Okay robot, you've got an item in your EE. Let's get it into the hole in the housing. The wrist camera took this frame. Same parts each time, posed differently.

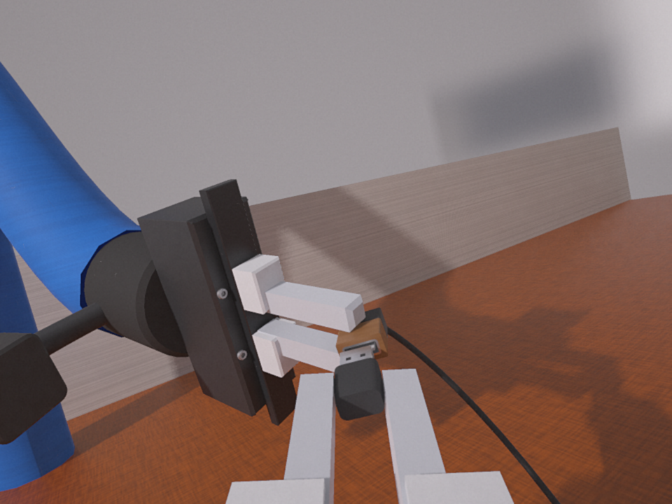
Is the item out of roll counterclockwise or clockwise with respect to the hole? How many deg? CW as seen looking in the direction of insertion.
clockwise, 3 degrees
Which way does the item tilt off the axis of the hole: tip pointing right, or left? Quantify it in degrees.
left, 5 degrees

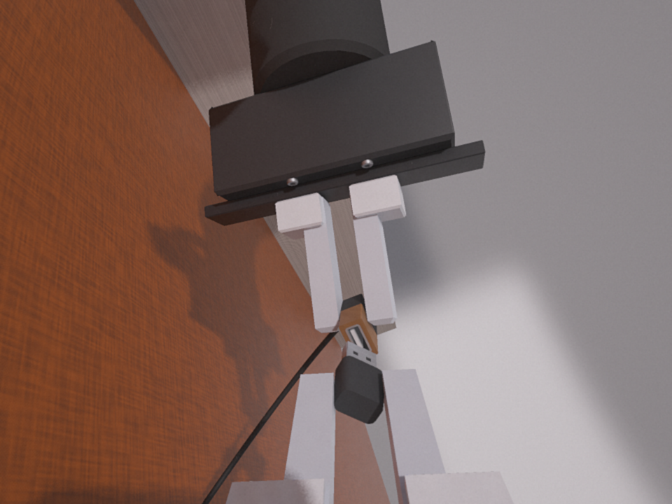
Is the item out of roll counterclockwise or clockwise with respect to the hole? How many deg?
counterclockwise, 38 degrees
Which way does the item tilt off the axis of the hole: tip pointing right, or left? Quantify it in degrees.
0 degrees

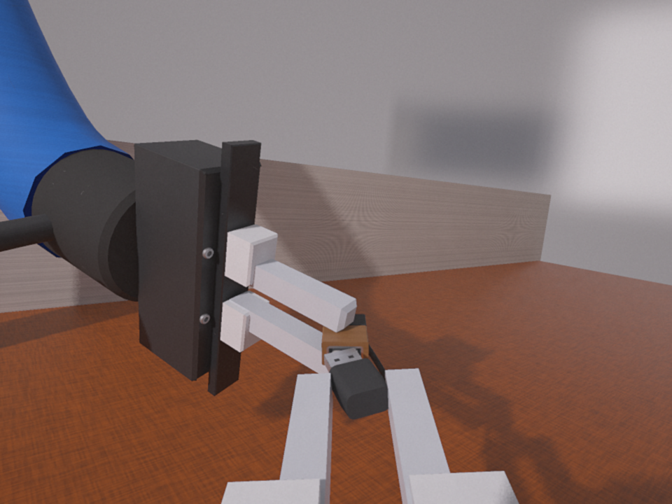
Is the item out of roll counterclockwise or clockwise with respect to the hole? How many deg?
counterclockwise, 4 degrees
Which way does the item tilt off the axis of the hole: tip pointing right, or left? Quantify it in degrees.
left, 18 degrees

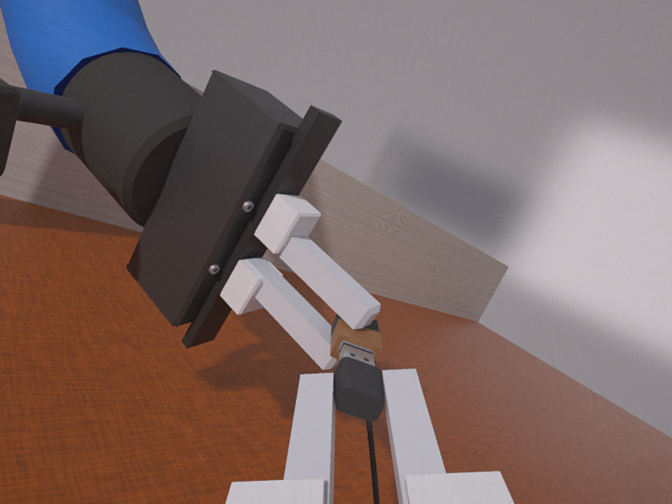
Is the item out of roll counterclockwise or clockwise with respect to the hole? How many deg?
0 degrees
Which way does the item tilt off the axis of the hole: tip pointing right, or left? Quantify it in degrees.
0 degrees

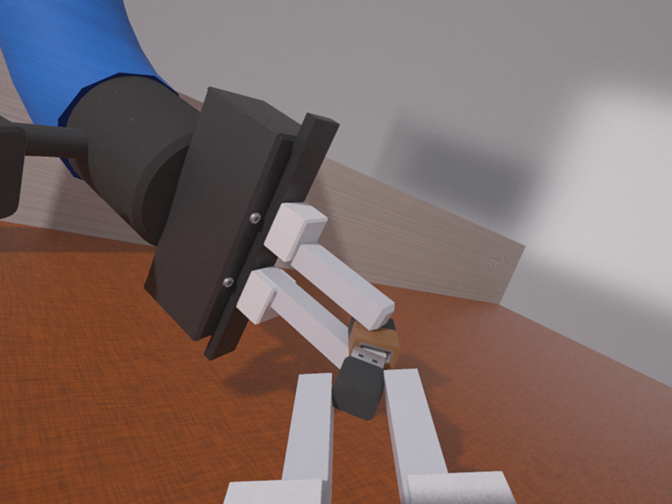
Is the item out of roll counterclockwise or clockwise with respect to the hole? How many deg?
clockwise, 1 degree
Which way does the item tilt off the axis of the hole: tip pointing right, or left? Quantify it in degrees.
right, 11 degrees

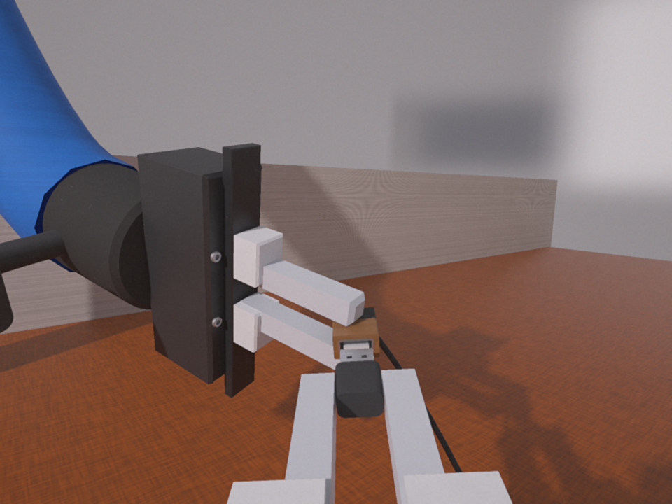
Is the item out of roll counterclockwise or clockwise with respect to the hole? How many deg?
0 degrees
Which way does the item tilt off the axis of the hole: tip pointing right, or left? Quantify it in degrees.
0 degrees

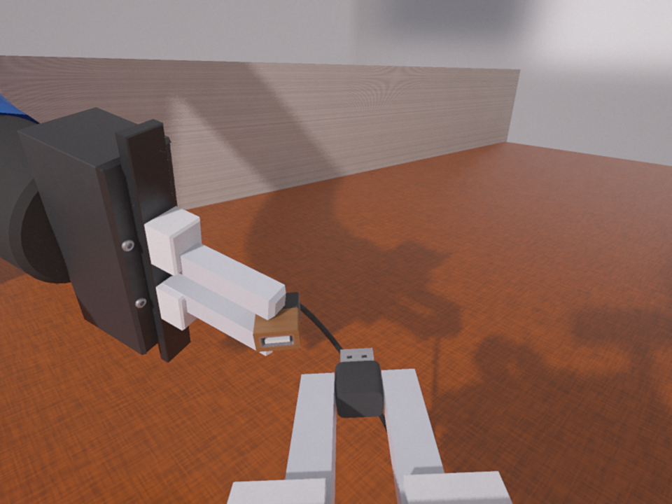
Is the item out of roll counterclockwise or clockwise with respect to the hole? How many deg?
counterclockwise, 1 degree
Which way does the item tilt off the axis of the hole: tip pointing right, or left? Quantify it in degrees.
right, 5 degrees

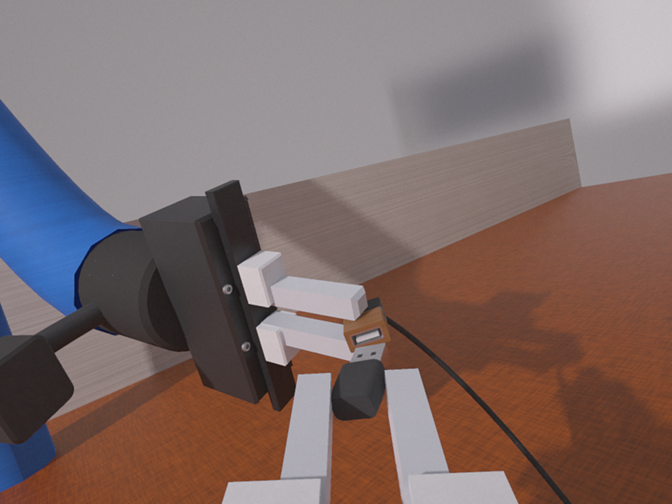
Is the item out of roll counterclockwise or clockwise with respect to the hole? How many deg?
counterclockwise, 3 degrees
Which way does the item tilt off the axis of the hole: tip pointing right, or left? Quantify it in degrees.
right, 17 degrees
